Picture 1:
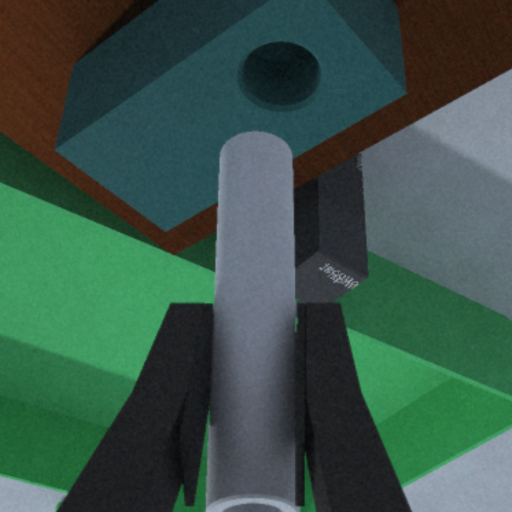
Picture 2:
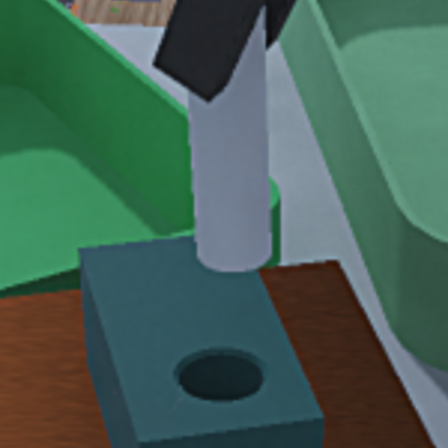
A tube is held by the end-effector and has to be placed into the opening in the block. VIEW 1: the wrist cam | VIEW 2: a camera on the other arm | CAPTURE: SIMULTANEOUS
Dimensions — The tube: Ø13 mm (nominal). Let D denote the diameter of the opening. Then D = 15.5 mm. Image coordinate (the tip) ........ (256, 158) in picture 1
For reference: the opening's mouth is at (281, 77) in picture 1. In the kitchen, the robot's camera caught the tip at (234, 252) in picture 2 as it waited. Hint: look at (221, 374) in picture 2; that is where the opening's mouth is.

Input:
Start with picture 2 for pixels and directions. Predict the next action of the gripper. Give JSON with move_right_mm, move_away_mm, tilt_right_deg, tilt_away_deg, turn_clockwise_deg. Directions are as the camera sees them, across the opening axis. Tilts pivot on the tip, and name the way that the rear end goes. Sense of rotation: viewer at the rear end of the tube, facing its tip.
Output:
{"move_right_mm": -2.6, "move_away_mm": -3.5, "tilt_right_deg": 2, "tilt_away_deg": 0, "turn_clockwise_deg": 0}
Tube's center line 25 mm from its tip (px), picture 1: (255, 268)
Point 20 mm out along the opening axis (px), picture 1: (280, 149)
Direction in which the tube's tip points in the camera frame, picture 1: [-0.02, -0.83, 0.56]
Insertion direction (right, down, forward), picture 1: [-0.01, -0.82, 0.58]
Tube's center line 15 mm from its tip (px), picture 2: (230, 174)
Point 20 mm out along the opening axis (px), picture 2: (219, 278)
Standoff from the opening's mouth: 23.0 mm
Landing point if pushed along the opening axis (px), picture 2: (235, 363)
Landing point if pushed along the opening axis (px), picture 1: (259, 74)
